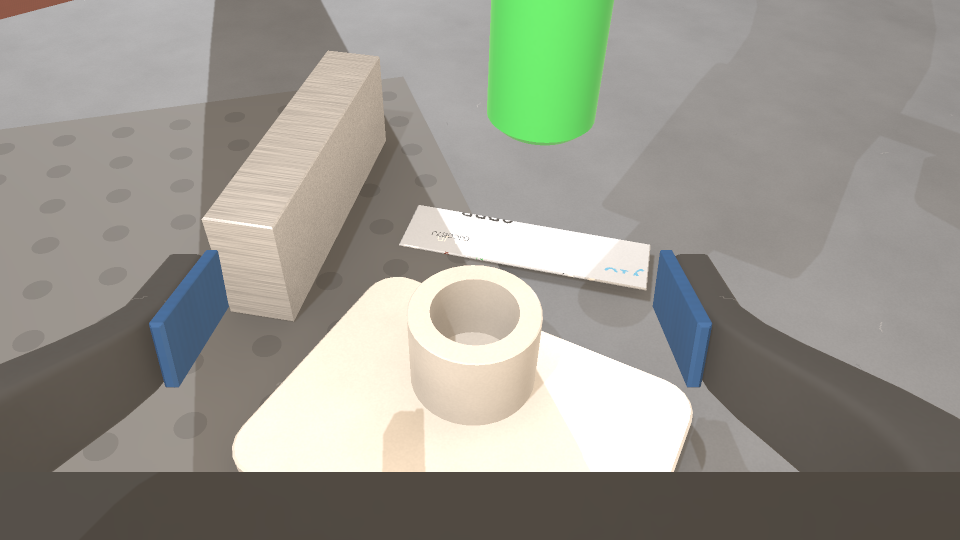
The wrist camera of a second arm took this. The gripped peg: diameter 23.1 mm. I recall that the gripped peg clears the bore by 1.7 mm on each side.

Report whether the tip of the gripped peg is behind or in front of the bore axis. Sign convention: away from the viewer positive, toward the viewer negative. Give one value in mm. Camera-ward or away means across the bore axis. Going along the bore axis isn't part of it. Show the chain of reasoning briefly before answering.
Tip at (540, 120), bore at (474, 310)
Gap along the axis ≈ 69.6 mm
Pushed straight in, it lands at (518, 334)
Its miss has a component of 20.8 px toward the viewer
Scale that way ≈ 2.58 px/mm
Offset = 20.8 / 2.58 = 8.1 mm
Answer: -8.1
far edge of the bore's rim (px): (477, 279)
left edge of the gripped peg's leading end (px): (495, 117)
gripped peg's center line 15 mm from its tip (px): (546, 54)
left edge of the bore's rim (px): (430, 307)
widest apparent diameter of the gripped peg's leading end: 90 px
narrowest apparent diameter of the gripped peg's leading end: 48 px
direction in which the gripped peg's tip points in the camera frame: [-0.03, 0.72, 0.69]
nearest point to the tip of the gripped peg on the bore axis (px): (481, 97)
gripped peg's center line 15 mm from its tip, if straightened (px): (546, 54)
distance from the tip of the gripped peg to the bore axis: 15.4 mm
